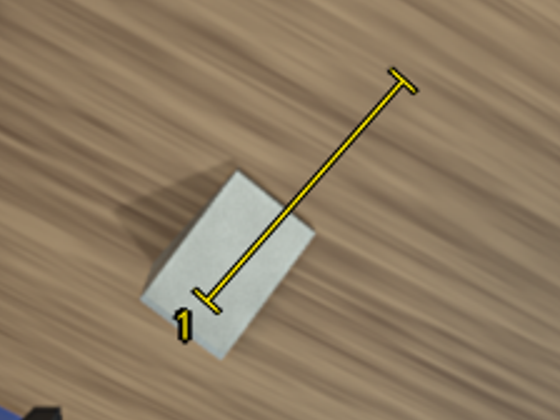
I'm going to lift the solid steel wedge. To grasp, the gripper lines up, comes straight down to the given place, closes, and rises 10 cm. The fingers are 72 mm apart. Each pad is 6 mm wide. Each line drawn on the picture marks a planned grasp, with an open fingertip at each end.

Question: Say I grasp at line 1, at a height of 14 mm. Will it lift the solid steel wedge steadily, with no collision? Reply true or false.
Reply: false
